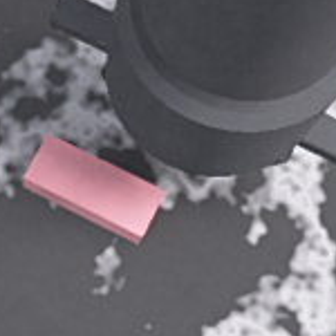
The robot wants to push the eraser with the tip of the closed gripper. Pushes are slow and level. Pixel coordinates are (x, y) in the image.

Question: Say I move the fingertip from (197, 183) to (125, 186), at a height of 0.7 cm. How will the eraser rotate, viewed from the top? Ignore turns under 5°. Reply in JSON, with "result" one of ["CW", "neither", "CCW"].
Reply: {"result": "CW"}
